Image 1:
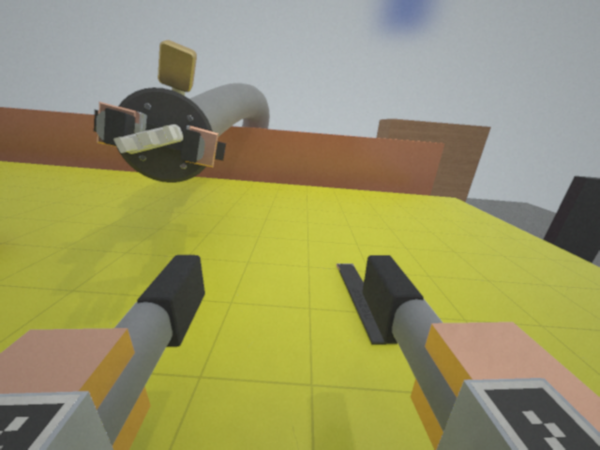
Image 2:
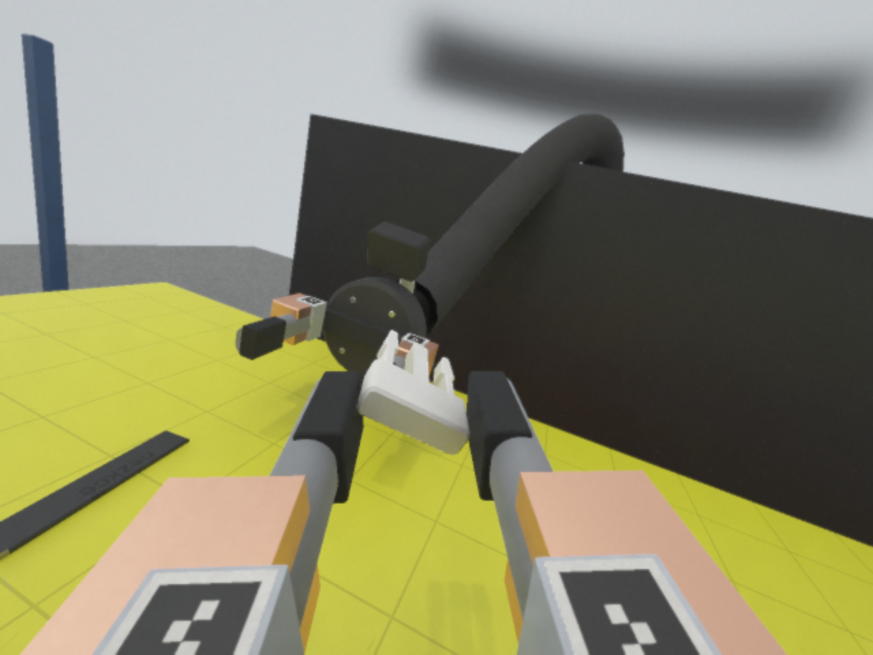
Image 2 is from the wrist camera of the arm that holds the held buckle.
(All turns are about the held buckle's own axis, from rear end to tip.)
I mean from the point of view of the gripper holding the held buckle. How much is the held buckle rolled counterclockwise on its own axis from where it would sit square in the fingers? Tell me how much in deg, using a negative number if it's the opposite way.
-29.4
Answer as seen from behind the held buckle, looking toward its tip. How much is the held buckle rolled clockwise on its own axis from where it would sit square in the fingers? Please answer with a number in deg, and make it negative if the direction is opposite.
29.4
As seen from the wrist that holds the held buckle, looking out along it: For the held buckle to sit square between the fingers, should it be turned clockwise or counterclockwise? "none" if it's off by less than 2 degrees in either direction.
Counterclockwise
